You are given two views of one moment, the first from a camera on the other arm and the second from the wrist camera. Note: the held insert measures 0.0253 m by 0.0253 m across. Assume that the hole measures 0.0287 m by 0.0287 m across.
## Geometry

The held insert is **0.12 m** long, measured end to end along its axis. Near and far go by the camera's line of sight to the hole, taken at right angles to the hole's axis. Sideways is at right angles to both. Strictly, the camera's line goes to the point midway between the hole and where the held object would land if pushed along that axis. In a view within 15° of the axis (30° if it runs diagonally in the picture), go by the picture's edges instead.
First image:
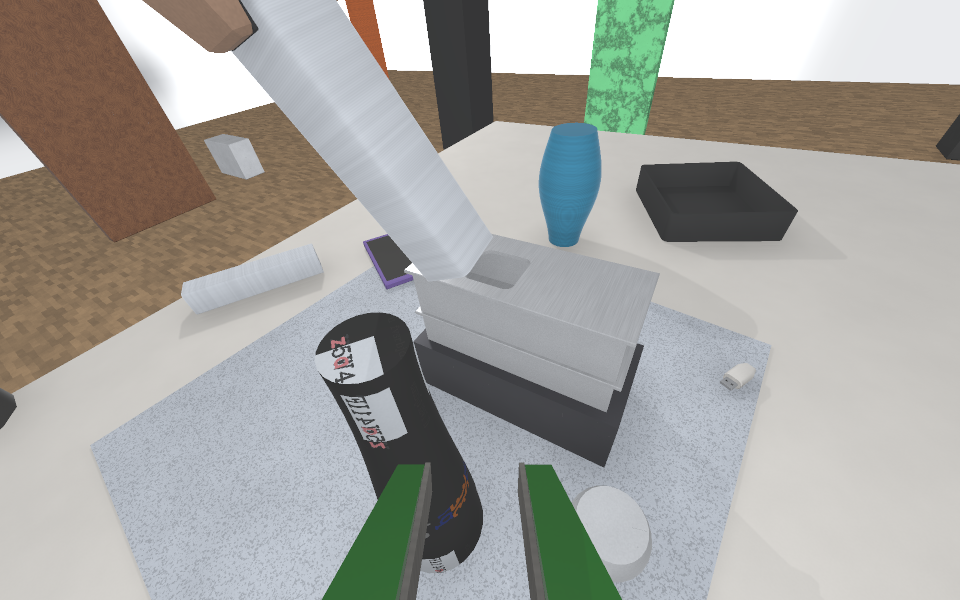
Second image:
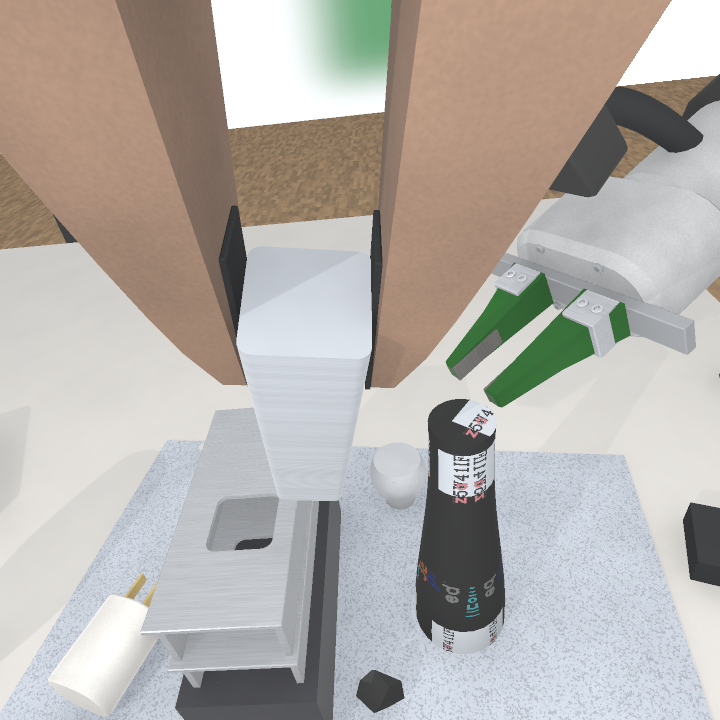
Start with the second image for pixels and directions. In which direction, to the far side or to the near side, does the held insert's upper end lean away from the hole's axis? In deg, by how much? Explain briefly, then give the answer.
If it were straight, the held insert would be seen about 43° from end-on
It's seen about 16° from end-on
Its upper end leans 43 - 16 = 27° to the near side, so its leading end points to the far side
So: 27 deg to the near side
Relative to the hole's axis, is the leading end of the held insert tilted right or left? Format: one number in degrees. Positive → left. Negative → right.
0
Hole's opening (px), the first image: (497, 268)
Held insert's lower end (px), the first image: (459, 258)
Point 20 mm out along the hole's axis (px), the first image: (496, 236)
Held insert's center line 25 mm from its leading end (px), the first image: (423, 210)
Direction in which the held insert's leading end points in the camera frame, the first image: [0.53, 0.68, 0.51]
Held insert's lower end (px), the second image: (310, 468)
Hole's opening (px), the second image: (243, 521)
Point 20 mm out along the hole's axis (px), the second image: (231, 491)
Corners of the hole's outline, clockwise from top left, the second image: (218, 496), (280, 492), (271, 548), (203, 552)
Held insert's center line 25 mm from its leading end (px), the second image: (310, 449)
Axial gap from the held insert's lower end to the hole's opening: 28.7 mm
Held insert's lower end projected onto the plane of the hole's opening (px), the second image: (321, 513)
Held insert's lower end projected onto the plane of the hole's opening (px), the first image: (466, 308)
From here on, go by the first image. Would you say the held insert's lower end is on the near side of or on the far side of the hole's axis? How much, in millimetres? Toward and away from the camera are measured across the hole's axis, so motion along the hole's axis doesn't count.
29.7 mm to the near side
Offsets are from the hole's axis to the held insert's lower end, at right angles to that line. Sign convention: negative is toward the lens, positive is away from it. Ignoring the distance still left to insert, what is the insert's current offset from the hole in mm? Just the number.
-29.7
